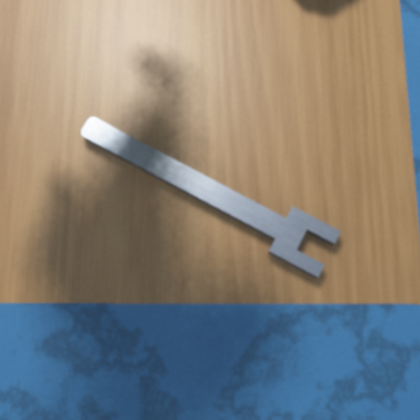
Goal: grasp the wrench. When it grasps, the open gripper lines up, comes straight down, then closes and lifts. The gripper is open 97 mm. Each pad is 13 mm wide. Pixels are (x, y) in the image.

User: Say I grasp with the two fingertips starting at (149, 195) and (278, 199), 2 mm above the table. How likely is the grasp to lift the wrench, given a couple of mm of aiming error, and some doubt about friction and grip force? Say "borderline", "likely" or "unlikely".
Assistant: borderline
